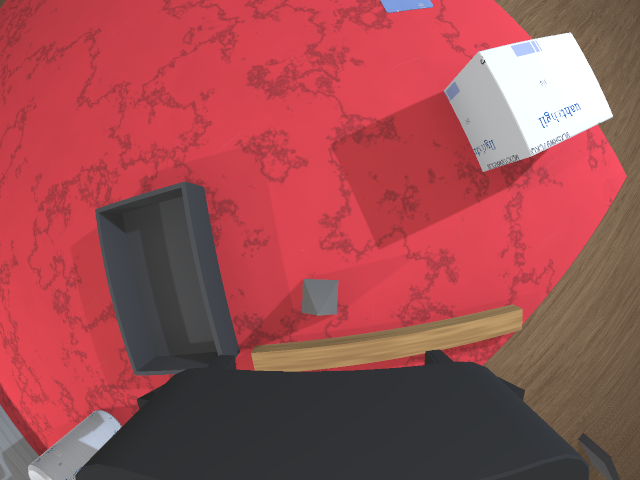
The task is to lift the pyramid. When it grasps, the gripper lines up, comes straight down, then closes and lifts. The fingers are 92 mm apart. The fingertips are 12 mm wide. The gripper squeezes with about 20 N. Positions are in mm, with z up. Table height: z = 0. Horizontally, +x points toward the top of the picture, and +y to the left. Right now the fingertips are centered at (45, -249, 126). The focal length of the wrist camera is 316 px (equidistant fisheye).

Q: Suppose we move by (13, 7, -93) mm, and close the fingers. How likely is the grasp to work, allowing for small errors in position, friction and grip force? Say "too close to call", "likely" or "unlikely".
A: likely

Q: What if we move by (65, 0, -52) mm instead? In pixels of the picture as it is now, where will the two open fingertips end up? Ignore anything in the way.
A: (254, 230) and (404, 226)

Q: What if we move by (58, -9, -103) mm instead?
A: (280, 238) and (399, 234)
